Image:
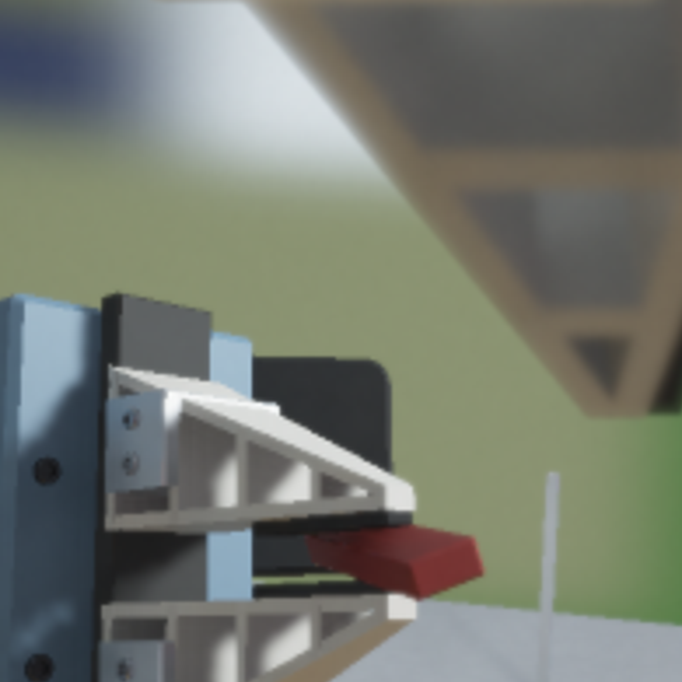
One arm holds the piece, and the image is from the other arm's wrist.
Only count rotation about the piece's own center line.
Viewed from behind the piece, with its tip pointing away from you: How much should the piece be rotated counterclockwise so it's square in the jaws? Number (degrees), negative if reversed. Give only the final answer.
19
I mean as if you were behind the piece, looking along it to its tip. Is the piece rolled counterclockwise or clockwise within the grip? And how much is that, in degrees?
19° clockwise
